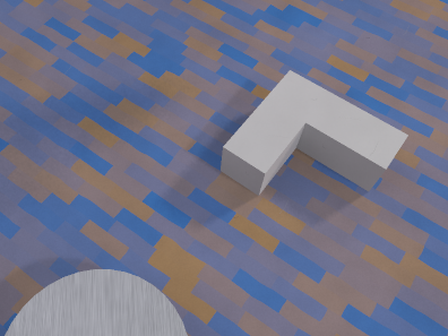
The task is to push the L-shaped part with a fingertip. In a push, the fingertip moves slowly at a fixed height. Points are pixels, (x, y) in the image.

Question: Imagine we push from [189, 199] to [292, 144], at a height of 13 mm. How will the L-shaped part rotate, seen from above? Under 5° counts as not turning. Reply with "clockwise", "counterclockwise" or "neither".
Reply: neither
